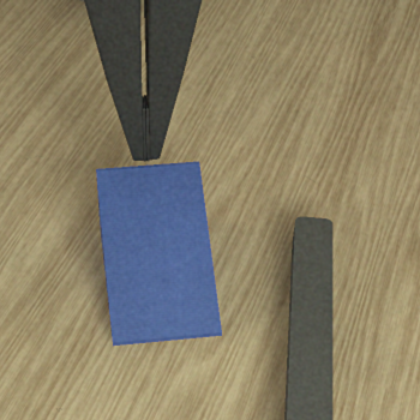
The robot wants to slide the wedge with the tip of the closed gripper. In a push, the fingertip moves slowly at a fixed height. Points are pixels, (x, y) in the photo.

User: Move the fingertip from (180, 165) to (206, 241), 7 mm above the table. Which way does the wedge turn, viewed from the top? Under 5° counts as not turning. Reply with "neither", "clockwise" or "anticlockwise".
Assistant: clockwise

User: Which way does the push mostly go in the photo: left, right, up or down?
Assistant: down
